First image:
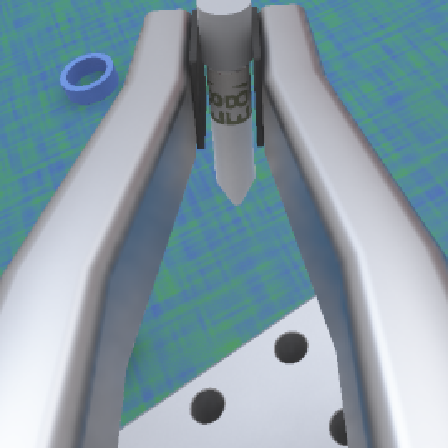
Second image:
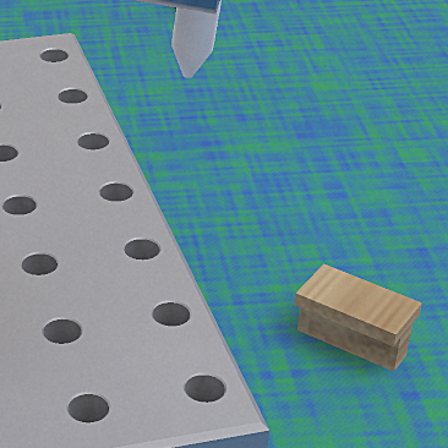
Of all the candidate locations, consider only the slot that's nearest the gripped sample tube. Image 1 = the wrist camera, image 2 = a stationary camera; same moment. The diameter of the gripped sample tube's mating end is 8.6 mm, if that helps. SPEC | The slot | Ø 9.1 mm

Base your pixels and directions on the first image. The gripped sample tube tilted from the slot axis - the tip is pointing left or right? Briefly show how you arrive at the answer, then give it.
Tip at [237, 201]
50 mm back along its center line: [224, 12]
If it were straight, that would be at [177, 35]
The difference has a component of 52.4 px right
At about 5.33 px/mm, that's 52.4 / 5.33 = 9.8 mm
Its top leans asin(9.8 / 50) = 11° that way, so its tip points left
So: left

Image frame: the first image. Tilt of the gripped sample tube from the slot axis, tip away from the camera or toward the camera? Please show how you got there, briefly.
If it were straight, the gripped sample tube would be seen about 40° from end-on
It's seen about 45° from end-on
Its top leans 45 - 40 = 5° away from the camera, so its tip points toward the camera
So: toward

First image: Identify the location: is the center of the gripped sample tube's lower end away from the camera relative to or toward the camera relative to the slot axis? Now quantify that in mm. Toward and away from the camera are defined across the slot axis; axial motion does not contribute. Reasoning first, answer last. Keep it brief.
The first image: tip at [237, 201], slot at [290, 347]
The second image: tip at [187, 74], slot at [171, 313]
Let g be the gap along the axis, d the offset away from the first image's camera, and s the offset to the right in the first image
s ≈ -0.5 mm
In the first image it looks 33.1 mm out along the axis: 0.5 g + 0.87 d = 33.1
In the second image it looks 50.1 mm out along the axis: 0.77 g + 0.04 d - 0.64 s = 50.1
Solving: g = 64.6 mm, d = 0.9 mm
So: away, 0.9 mm

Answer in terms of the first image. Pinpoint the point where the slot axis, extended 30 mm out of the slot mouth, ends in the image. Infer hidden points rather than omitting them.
[270, 288]

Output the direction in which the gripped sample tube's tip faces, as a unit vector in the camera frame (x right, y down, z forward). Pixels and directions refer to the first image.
[0.02, 0.83, 0.56]

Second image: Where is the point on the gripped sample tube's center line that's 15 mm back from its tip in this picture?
[196, 16]

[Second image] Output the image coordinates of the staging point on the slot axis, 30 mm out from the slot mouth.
[176, 211]

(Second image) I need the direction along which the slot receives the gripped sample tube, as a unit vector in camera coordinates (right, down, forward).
[0.00, 0.78, 0.63]

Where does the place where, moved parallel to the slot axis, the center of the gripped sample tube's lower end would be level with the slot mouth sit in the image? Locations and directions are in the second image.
[175, 311]

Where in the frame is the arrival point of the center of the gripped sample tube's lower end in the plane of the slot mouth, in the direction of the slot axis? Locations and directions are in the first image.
[288, 344]
